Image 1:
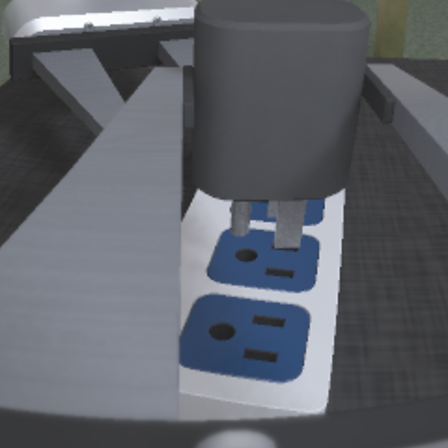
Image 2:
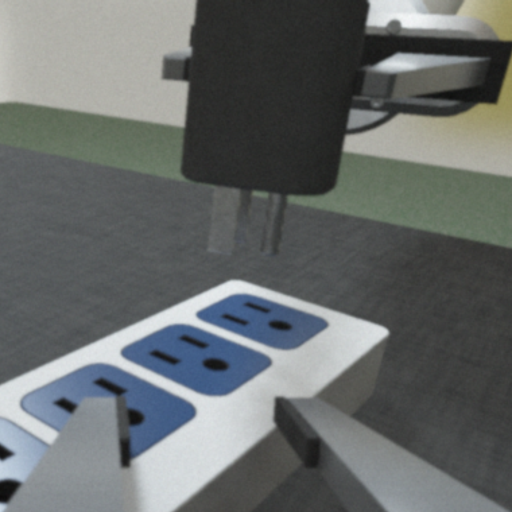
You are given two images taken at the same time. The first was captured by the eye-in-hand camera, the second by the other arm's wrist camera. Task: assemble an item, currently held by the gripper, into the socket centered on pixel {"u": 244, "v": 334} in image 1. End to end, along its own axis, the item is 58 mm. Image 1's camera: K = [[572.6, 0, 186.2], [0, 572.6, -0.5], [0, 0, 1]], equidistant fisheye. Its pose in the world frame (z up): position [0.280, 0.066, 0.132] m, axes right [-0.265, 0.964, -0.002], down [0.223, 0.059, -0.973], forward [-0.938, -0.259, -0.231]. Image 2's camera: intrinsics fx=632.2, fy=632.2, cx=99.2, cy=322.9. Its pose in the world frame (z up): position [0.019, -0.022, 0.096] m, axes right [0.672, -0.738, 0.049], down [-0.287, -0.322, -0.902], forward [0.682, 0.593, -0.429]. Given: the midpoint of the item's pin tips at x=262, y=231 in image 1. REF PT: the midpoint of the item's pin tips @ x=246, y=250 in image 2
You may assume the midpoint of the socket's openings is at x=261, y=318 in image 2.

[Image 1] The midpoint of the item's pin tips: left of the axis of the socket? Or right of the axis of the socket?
right

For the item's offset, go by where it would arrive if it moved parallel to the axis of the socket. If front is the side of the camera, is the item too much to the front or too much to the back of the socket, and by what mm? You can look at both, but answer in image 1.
Too much to the back, 14 mm.

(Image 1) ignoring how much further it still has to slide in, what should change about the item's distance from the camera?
make it closer

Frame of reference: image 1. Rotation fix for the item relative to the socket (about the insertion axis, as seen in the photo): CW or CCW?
CW

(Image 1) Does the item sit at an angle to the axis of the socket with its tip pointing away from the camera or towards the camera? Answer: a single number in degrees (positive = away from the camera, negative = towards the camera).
1

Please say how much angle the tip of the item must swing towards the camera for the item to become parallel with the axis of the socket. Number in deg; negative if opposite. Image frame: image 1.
1
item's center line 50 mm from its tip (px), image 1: x=279, y=45
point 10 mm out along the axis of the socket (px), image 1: x=247, y=308
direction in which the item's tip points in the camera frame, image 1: [-0.02, 0.97, 0.26]
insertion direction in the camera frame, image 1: [0.00, 0.97, 0.23]
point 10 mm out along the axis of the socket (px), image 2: x=267, y=286
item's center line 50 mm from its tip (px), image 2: x=276, y=38
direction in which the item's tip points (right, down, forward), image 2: [-0.04, 0.92, 0.40]
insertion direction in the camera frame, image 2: [-0.05, 0.90, 0.43]
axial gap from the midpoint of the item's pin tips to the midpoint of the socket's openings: 24 mm
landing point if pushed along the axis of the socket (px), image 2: x=233, y=332
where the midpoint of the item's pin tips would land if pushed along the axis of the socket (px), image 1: x=257, y=299
